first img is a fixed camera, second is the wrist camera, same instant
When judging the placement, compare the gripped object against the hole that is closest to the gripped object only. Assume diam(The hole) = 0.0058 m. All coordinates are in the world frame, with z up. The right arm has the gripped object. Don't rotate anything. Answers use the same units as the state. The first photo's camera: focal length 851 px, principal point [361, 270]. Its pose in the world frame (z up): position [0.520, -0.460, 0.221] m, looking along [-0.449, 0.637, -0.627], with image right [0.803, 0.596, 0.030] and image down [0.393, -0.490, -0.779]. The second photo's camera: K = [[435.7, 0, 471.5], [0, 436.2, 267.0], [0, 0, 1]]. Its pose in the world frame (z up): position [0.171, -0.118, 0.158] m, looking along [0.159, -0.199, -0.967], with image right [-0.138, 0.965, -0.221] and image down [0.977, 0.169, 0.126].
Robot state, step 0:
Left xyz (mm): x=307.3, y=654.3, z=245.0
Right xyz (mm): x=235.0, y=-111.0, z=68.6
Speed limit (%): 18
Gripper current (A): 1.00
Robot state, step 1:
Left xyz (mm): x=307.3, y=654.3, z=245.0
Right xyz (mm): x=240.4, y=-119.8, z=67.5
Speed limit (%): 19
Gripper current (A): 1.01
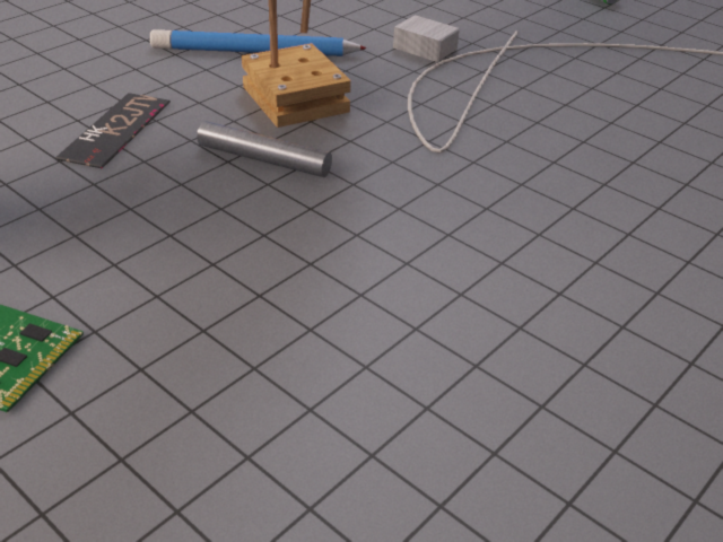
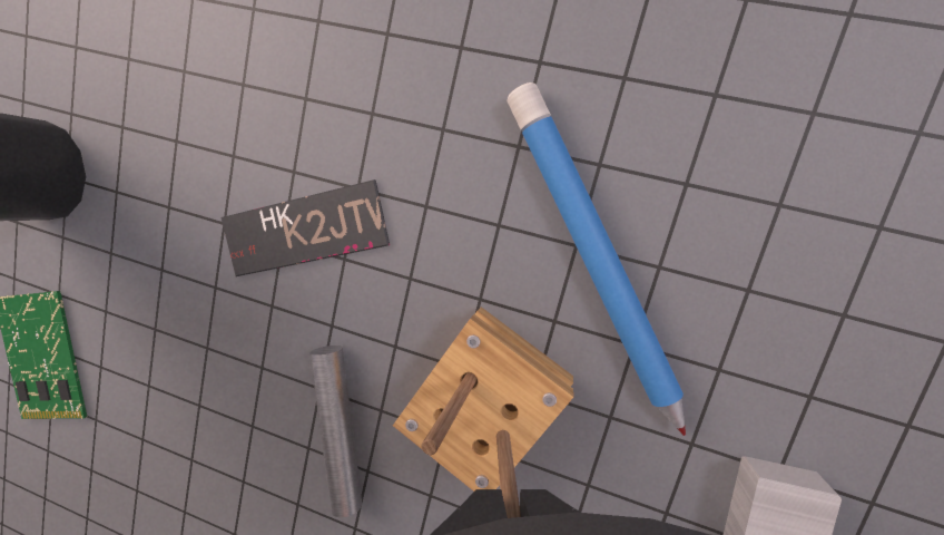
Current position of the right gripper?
x=240.4, y=-119.8, z=67.5
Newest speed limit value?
19%
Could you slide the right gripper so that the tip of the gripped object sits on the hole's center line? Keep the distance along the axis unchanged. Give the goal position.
x=240.4, y=-120.0, z=67.5
